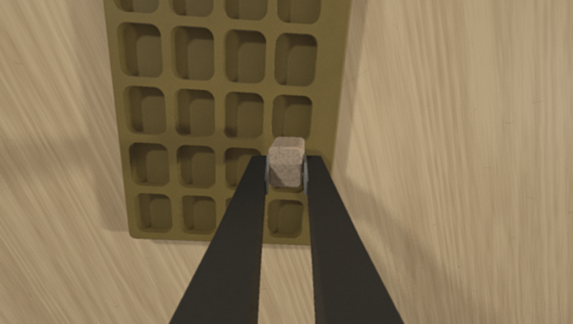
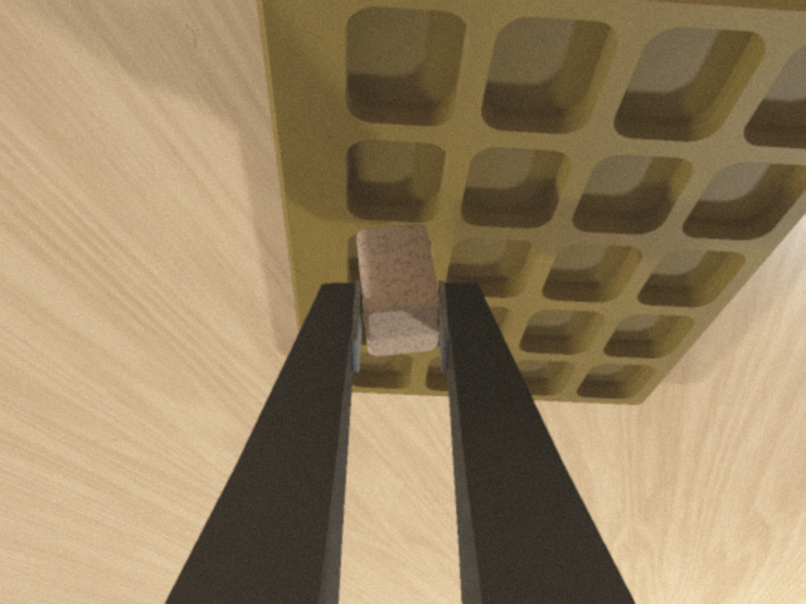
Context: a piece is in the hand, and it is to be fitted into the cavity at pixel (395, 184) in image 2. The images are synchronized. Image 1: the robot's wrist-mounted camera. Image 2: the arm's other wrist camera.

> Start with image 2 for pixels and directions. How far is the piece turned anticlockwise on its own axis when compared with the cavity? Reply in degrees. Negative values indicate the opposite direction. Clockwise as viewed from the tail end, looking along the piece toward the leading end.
4
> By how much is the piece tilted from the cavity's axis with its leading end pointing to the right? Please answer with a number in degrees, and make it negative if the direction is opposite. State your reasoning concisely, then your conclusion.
Leading end at (392, 251)
20 mm back along its center line: (403, 331)
If it were straight, that would be at (389, 331)
The difference has a component of 13.6 px to the right
At about 4.99 px/mm, that's 13.6 / 4.99 = 2.7 mm
Its tail end leans asin(2.7 / 20) = 8° that way, so its leading end points to the left
Answer: -8
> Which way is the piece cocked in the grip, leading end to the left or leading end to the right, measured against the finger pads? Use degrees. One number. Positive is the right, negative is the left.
-7
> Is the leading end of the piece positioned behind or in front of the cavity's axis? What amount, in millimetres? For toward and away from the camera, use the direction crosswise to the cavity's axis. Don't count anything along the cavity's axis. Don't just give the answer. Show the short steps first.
Image 2: leading end at (392, 251), cavity at (395, 184)
Image 1: leading end at (289, 154), cavity at (288, 171)
Let g be the gap along the axis, d the offset away from image 2's camera, and s the offset to the right in image 2
s ≈ -0.2 mm
In image 2 it looks 14.3 mm out along the axis: 0.74 g + 0.67 d = 14.3
In image 1 it looks -8.5 mm out along the axis: 0.34 g - 0.94 d - 0.1 s = -8.5
Solving: g = 8.4 mm, d = 12.1 mm
Answer: 12.1 mm behind
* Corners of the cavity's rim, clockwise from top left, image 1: (270, 149), (308, 151), (305, 193), (268, 191)
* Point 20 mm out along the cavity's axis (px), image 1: (289, 186)
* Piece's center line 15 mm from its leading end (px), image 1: (286, 164)
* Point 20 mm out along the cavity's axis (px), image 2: (392, 262)
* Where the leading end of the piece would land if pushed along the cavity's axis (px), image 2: (393, 221)
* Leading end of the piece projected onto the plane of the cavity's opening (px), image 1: (289, 150)
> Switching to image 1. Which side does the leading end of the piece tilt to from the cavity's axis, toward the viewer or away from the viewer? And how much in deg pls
1° away
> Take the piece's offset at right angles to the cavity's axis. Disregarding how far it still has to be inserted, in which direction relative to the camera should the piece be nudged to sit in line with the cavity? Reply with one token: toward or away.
away
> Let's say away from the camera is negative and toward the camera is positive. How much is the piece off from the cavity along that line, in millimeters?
+12.0 mm
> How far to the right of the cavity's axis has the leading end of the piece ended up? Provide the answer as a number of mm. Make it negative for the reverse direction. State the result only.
1.6
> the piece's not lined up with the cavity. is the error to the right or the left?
to the right
